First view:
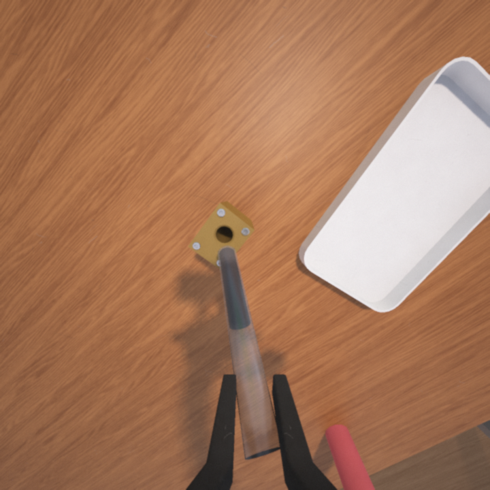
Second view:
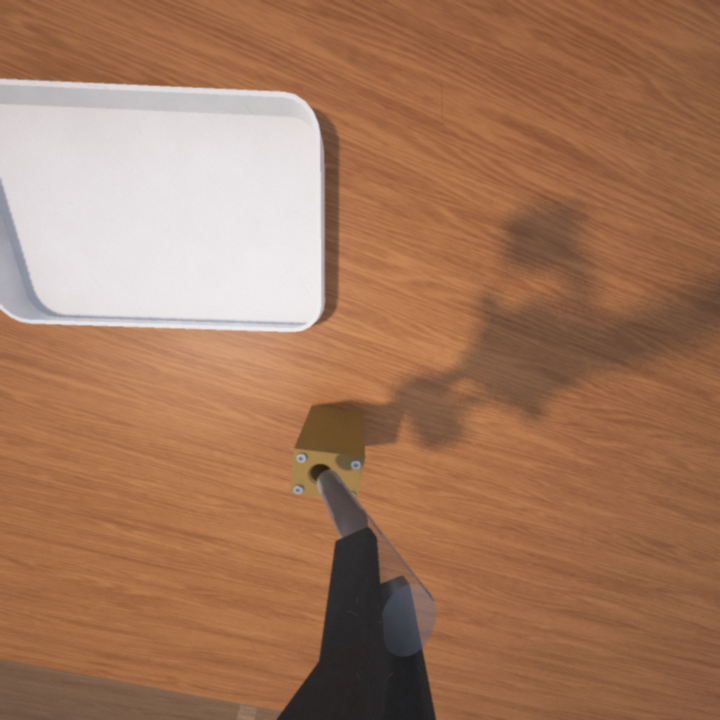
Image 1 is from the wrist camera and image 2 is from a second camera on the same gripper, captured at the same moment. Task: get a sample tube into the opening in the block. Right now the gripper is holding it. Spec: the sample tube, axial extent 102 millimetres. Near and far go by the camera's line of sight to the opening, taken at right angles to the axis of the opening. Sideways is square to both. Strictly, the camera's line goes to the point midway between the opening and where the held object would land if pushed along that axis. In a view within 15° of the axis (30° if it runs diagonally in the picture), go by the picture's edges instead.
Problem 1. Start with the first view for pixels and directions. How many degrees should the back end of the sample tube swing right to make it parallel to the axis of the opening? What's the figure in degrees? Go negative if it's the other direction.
-21.1

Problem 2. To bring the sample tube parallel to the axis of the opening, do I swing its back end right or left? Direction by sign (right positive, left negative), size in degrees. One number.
-21.1

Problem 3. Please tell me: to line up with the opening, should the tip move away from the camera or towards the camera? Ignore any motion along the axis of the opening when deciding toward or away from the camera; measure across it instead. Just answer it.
towards

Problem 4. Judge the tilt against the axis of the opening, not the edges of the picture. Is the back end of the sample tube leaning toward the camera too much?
No

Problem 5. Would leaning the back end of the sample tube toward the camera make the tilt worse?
No
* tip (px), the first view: (226, 251)
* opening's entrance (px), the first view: (224, 235)
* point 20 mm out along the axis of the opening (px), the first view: (221, 241)
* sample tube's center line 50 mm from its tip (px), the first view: (237, 312)
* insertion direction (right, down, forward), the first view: [-0.01, -0.27, 0.96]
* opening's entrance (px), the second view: (320, 474)
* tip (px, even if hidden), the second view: (328, 481)
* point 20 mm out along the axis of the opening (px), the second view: (315, 498)
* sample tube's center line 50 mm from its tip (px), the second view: (349, 517)
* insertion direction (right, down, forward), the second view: [-0.01, -0.27, 0.96]
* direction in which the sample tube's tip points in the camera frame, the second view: [-0.30, 0.15, 0.94]
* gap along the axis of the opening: 14.8 mm
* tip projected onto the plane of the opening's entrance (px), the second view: (330, 464)
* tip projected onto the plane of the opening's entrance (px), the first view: (228, 246)

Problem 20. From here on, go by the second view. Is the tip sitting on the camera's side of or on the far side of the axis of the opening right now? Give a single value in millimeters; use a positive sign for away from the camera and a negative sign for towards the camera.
-8.8

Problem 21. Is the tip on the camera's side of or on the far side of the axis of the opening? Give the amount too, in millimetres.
camera's side, 8.8 mm
